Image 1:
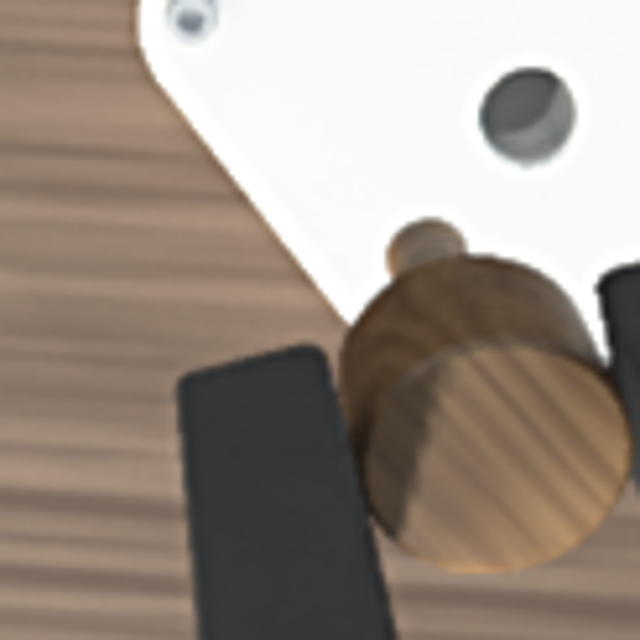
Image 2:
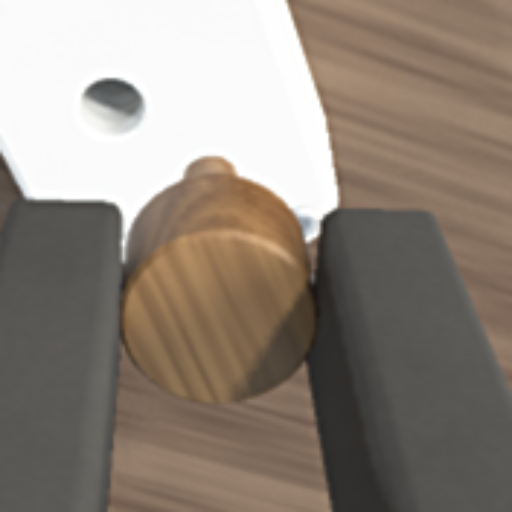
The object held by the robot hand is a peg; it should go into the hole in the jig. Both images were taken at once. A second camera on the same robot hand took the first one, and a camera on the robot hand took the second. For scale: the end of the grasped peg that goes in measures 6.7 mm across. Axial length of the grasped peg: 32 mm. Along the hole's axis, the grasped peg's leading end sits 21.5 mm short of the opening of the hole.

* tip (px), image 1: (426, 255)
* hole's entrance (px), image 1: (529, 115)
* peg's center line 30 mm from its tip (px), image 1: (492, 448)
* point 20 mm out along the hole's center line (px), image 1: (569, 169)
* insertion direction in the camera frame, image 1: [0.05, -0.33, 0.94]
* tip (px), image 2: (210, 182)
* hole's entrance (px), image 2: (111, 110)
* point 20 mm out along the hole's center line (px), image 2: (102, 197)
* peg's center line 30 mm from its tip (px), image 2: (218, 313)
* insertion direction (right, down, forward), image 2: [0.05, -0.64, 0.77]
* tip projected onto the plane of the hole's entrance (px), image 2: (208, 88)
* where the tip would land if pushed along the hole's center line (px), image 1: (400, 188)
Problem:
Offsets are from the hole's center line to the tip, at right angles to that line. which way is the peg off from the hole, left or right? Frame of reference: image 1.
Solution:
left
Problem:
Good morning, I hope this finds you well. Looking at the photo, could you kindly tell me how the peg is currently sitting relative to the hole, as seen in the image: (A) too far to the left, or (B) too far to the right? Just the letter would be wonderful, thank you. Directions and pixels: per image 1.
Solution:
A
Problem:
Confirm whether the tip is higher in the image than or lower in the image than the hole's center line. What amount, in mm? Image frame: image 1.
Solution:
lower, 6.6 mm
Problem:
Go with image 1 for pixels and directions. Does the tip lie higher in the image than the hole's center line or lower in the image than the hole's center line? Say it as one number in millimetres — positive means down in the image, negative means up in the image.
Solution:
6.6
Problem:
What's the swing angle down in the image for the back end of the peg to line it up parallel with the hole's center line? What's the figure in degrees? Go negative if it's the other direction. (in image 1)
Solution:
-9
